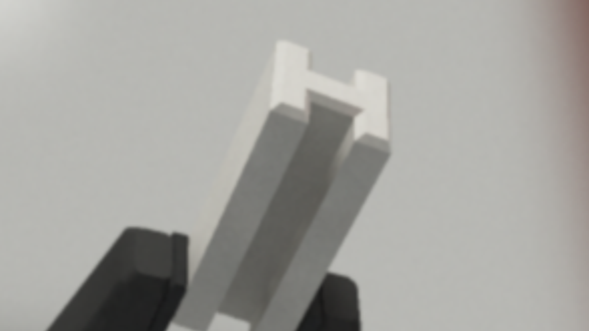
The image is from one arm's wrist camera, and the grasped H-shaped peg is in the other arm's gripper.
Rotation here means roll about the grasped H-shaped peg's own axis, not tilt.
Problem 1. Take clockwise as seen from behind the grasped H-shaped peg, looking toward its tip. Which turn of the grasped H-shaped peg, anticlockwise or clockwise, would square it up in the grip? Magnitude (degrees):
Clockwise, 7°
